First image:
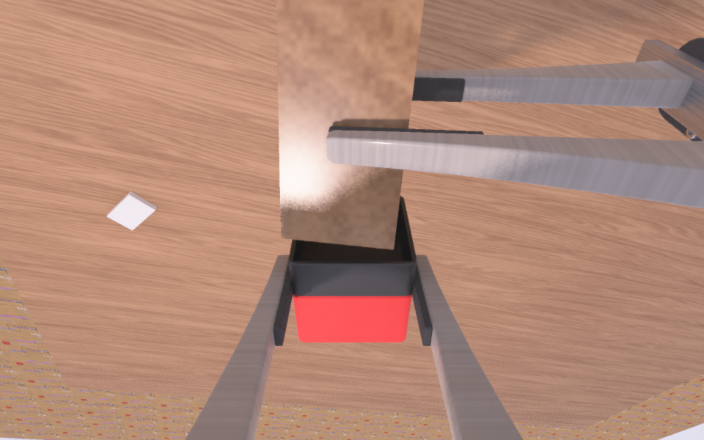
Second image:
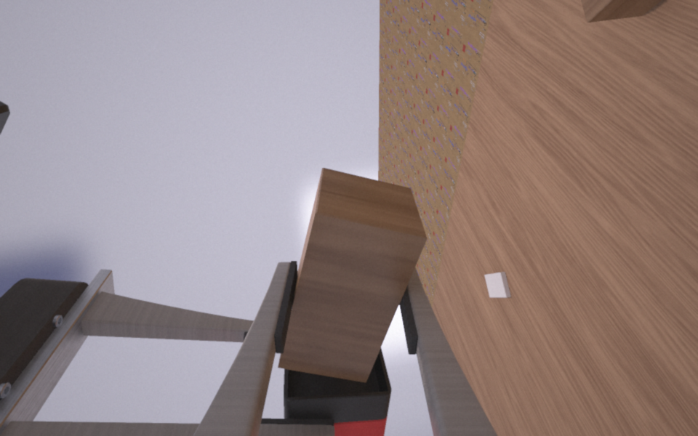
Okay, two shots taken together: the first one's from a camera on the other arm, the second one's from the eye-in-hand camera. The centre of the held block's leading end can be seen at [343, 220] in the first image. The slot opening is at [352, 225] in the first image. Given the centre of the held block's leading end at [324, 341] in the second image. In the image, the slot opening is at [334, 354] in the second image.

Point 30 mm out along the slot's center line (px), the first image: [352, 151]
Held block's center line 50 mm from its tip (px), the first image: [352, 70]
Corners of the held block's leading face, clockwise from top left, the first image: [305, 198], [392, 206], [391, 249], [283, 238]
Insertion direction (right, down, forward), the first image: [0.00, 0.81, 0.59]
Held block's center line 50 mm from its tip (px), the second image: [353, 249]
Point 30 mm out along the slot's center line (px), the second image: [337, 300]
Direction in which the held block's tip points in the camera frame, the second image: [-0.24, 0.84, 0.48]
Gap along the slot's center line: 5.1 mm
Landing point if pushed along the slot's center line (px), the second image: [324, 349]
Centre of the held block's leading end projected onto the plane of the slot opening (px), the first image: [343, 232]

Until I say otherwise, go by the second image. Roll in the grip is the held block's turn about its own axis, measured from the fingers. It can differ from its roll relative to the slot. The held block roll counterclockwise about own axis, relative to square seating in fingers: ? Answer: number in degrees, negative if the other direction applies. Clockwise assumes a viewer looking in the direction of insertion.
0

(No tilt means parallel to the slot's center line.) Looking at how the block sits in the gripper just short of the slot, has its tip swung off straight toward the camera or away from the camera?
Its tip has swung 2° away from the camera.

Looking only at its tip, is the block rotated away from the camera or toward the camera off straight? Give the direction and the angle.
Away from the camera, 2°

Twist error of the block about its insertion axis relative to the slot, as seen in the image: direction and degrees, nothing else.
clockwise 6°

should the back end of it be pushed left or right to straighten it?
left

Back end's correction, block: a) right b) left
b

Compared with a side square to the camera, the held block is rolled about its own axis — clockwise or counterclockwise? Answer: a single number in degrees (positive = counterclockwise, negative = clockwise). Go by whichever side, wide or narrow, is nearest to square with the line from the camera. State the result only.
+11

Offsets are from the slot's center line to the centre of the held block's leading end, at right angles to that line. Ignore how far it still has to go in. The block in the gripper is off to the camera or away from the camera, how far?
Away from the camera, 2.7 mm.

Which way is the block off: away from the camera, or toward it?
away

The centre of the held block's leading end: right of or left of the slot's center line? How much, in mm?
Left, 4.6 mm

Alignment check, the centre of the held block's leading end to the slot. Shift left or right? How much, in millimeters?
Right, 4.6 mm

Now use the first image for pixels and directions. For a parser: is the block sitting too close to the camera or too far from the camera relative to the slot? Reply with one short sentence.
It is too close to the camera.

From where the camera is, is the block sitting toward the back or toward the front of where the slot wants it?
front

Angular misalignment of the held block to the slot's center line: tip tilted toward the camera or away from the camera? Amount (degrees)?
Toward, 11°

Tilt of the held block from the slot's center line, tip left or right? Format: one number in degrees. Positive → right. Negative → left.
-3

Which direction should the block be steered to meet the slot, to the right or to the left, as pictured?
It should be steered to the right.

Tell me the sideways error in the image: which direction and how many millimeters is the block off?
Left, 3.2 mm
